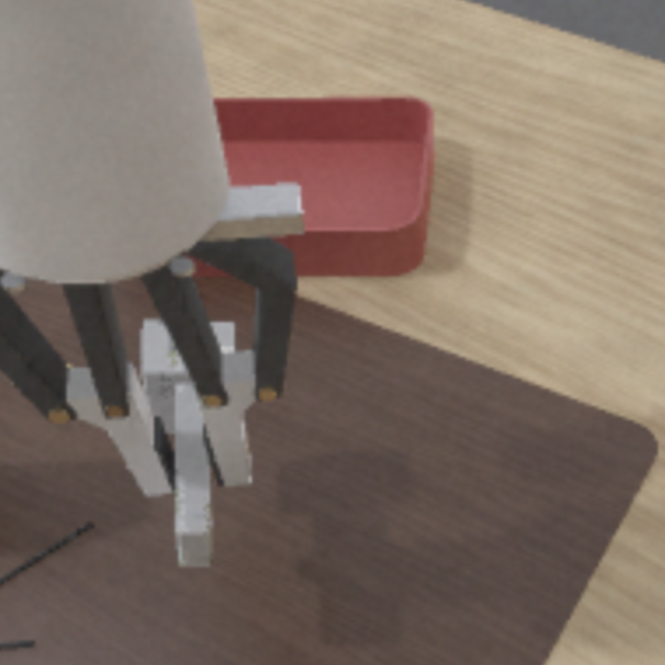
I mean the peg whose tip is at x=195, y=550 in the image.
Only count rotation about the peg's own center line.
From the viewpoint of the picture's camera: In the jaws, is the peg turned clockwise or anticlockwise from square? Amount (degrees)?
9° clockwise
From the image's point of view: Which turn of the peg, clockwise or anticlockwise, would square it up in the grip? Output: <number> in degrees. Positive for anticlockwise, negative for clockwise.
9
